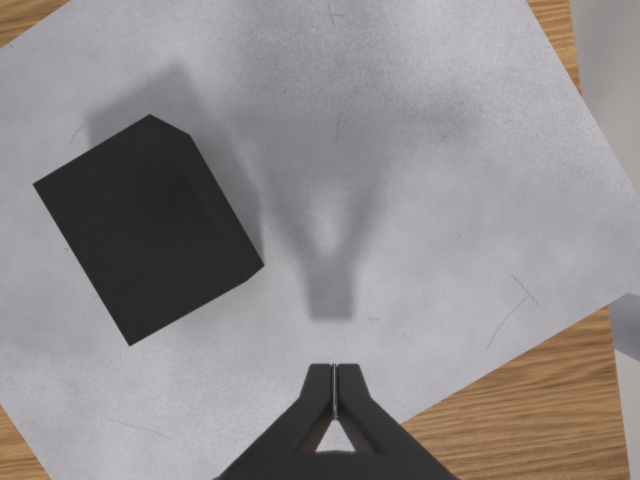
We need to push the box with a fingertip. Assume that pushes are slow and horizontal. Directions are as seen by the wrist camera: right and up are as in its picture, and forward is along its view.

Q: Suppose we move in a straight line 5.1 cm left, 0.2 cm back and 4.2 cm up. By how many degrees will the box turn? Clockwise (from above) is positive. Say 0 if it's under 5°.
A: 0

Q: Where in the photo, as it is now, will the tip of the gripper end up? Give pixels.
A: (201, 268)

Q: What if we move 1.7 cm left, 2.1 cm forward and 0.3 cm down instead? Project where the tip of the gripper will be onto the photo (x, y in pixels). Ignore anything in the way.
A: (293, 368)

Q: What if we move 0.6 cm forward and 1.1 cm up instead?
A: (334, 342)

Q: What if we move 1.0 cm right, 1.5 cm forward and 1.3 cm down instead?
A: (357, 395)

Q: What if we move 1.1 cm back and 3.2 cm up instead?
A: (335, 295)
